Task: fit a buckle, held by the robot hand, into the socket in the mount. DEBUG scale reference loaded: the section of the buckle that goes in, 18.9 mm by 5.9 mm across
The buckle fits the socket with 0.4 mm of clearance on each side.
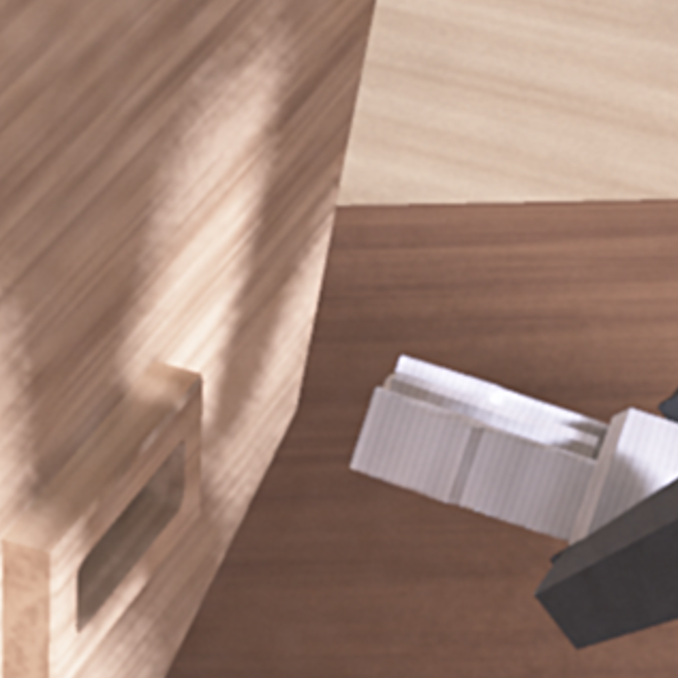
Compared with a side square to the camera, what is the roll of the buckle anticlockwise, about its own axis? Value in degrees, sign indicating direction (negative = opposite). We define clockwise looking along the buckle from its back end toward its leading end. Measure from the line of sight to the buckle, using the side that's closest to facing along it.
11

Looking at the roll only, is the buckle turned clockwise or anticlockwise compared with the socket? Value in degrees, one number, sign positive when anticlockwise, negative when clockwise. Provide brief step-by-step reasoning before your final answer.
Across its leading end, its midline runs from [364, 448] to [389, 372]
Matched to the socket, that would run from [368, 441] to [386, 378]
So it's rolled about 25° clockwise
Answer: -25

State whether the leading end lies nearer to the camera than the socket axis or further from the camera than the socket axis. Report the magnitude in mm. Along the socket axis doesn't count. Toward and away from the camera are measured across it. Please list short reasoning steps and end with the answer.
Leading end at [377, 410], socket at [131, 535]
Gap along the axis ≈ 19.5 mm
Pushed straight in, it lands at [135, 344]
Its miss has a component of 48.3 px nearer to the camera
Scale that way ≈ 4.53 px/mm
Offset = 48.3 / 4.53 = 10.7 mm
Answer: nearer, 10.7 mm

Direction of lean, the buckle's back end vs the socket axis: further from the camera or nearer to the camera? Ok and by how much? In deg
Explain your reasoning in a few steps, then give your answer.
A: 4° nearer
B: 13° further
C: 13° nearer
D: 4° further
If it were straight, the buckle would be seen about 73° from end-on
It's seen about 86° from end-on
Its back end leans 86 - 73 = 13° further from the camera, so its leading end points nearer to the camera
Answer: B

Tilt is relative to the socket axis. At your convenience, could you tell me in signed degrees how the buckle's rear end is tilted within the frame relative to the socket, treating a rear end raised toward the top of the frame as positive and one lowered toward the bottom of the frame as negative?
-3°
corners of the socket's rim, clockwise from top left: [186, 434], [184, 504], [75, 639], [75, 567]
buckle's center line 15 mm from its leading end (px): [574, 477]
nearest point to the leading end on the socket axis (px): [364, 603]
